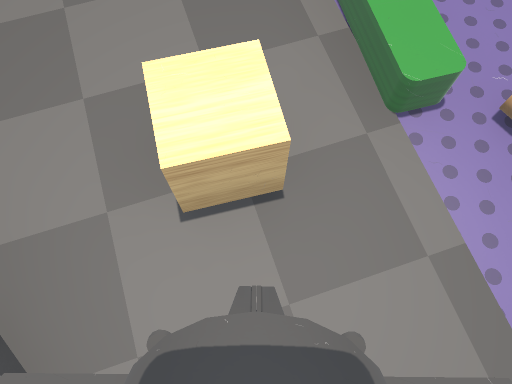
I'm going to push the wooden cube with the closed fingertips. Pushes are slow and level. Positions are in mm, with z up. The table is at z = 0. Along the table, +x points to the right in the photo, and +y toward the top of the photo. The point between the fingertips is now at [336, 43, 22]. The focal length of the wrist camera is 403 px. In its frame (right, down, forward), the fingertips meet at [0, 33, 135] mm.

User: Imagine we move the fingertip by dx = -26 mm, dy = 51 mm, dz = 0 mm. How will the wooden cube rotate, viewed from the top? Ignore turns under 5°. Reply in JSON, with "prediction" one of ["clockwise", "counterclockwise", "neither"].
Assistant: {"prediction": "clockwise"}
